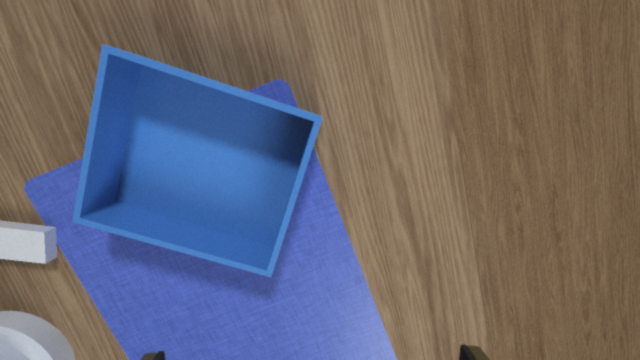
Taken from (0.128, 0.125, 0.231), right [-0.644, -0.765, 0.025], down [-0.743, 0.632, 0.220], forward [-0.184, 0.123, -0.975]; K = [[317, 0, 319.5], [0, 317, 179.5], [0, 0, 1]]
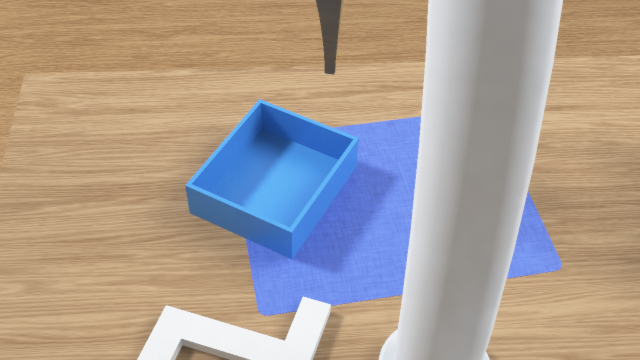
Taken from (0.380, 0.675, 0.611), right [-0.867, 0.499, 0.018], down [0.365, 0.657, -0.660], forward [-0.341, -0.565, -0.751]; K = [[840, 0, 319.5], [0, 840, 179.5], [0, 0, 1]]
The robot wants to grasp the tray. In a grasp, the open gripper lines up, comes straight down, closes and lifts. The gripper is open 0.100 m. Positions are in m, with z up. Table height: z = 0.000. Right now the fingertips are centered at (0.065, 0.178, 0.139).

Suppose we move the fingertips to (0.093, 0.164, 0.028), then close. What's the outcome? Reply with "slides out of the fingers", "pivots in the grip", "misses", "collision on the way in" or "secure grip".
secure grip

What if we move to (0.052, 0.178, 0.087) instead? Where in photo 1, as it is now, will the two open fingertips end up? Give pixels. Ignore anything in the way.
(230, 295) and (426, 292)

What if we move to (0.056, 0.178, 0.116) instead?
(206, 331) and (446, 326)
